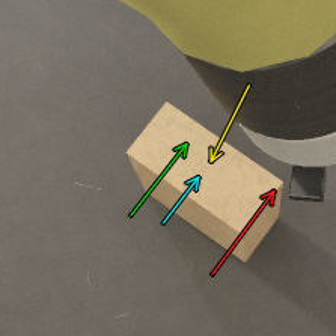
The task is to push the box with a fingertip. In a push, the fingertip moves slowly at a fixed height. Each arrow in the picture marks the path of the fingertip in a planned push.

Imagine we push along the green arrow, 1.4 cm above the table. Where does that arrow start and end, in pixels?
From (130, 215) to (186, 143)

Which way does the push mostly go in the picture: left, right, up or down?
up

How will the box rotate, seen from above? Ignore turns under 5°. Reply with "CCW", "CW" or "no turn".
CW
